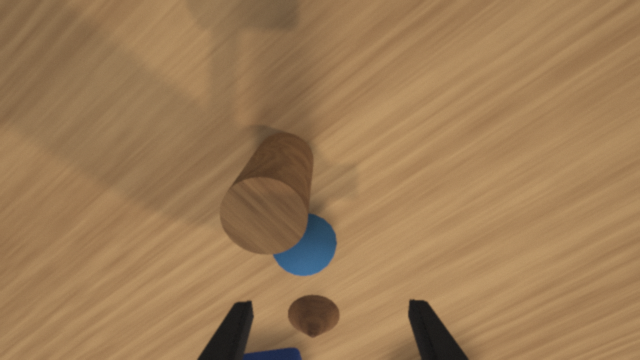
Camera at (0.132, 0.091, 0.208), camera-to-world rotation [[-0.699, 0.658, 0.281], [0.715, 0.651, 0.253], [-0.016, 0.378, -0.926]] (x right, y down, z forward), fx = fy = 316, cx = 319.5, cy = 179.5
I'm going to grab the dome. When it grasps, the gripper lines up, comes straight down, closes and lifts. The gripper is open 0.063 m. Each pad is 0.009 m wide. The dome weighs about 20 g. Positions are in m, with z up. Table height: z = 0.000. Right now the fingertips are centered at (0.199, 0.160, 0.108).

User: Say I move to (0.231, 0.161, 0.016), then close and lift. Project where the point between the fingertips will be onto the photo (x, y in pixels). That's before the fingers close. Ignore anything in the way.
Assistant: (297, 235)

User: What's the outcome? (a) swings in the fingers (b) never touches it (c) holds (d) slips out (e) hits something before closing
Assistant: d

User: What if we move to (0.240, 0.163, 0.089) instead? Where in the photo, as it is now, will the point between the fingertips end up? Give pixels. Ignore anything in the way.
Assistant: (275, 326)

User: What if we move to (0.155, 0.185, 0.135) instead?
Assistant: (489, 339)

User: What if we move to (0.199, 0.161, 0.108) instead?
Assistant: (332, 309)

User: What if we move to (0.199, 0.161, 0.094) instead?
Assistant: (332, 285)

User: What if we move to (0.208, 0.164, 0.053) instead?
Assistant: (322, 248)

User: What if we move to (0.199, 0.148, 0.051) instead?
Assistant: (313, 219)

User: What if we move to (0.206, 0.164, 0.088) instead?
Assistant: (325, 289)

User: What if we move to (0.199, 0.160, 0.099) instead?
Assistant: (329, 291)
